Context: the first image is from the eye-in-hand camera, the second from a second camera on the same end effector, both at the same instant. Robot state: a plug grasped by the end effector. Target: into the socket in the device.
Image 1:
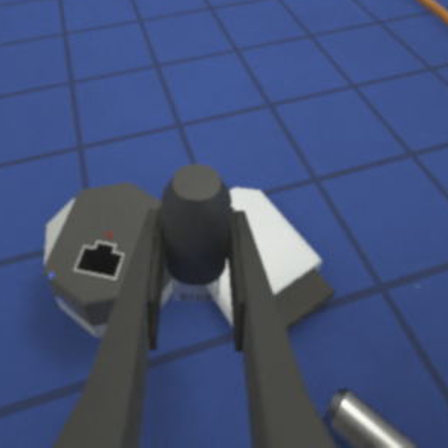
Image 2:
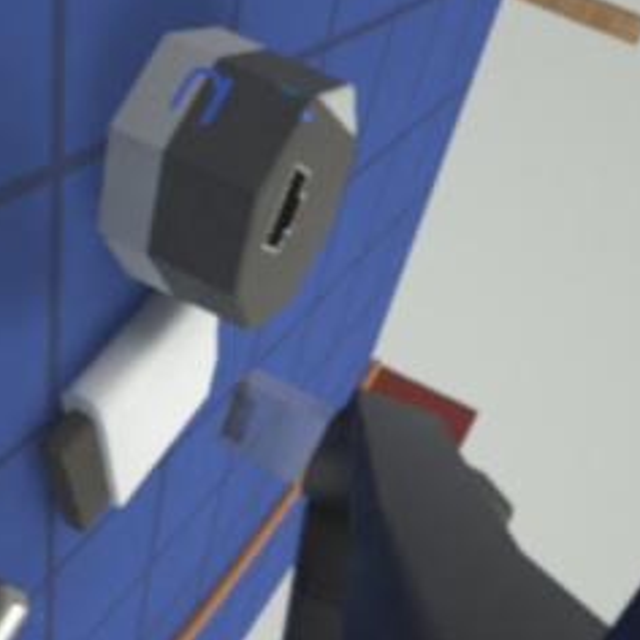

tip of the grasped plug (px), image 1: (196, 289)
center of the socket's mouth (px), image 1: (99, 262)
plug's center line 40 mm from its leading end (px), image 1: (196, 195)
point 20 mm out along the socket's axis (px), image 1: (88, 224)
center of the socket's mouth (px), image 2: (286, 209)
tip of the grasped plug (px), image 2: (233, 405)
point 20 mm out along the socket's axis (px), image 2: (406, 264)
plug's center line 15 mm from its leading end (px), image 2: (320, 448)
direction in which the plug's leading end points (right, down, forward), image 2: [-0.89, -0.44, 0.09]
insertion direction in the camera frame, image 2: [-0.88, -0.45, 0.13]
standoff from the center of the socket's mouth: 0.5 cm
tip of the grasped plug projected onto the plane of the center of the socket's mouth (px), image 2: (203, 390)
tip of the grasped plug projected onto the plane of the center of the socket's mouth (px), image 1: (196, 297)
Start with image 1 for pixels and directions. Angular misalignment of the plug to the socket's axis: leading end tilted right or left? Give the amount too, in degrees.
left, 1 degree
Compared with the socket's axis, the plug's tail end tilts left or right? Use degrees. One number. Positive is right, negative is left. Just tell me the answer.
+1
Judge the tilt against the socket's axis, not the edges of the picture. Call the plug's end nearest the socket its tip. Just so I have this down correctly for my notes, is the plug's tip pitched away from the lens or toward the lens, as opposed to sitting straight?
Toward
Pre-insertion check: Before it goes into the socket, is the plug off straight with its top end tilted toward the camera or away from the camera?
Its top end is tilted 2° away from the camera.
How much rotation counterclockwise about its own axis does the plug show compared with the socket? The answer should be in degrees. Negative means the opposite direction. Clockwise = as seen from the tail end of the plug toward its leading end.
+11
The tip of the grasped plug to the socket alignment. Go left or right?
left
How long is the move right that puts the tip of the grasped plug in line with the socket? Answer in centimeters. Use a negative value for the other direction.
-2.5
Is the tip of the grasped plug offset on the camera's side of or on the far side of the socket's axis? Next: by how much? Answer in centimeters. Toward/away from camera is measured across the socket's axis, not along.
camera's side, 1.7 cm
